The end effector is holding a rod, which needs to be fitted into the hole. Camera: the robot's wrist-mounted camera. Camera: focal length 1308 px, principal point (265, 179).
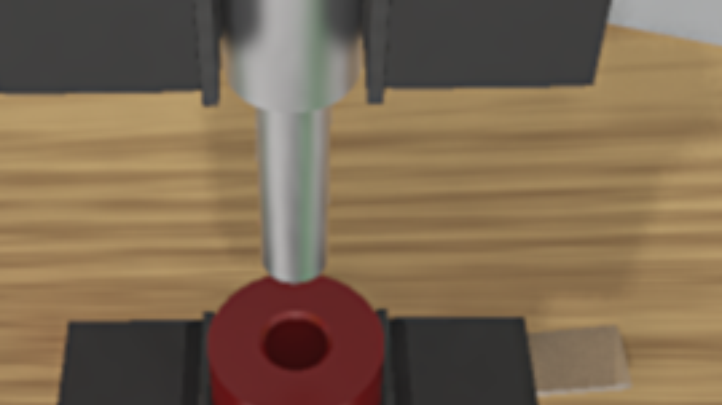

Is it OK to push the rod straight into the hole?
Yes. It's lined up and straight, so slide it straight in.
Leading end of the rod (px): (294, 256)
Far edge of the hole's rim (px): (295, 314)
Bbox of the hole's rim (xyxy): [263, 314, 328, 367]
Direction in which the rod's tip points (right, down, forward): [0.02, 0.68, 0.73]
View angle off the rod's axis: 40 degrees
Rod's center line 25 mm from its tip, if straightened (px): (291, 27)
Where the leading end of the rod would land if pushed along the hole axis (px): (295, 340)
